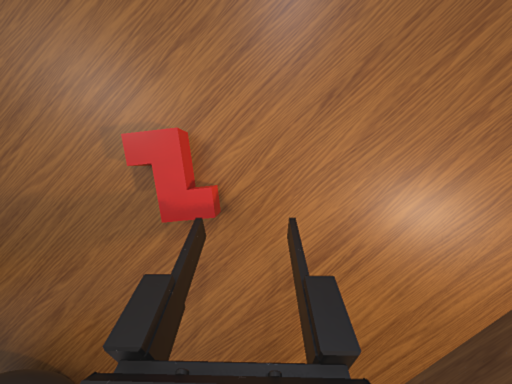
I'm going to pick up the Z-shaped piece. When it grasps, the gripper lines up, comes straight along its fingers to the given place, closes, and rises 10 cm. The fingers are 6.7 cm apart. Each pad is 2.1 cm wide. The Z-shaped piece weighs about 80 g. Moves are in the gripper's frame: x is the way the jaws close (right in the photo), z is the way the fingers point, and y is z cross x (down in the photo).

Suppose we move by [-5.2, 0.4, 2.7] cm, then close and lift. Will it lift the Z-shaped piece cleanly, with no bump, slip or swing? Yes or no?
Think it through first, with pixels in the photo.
Open fingertips: [158, 209] and [228, 209]
Their height above the table: 2.1 cm
Way in: clear.
The fingers overlap it by 0.7 cm from their tips.
Width at the pads: 5.2 cm
Once gripped, the pads press on it about 10° from head-on.
Weight: about 80 g
Center of mass: [175, 176]
The pads can hold that.
Answer: Yes

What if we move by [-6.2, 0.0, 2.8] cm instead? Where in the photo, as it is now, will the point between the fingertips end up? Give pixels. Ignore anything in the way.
[181, 205]

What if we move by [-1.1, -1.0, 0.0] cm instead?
[231, 216]

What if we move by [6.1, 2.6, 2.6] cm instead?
[309, 227]

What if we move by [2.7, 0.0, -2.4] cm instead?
[282, 250]

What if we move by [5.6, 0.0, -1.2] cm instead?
[319, 237]

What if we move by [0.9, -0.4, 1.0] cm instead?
[256, 214]
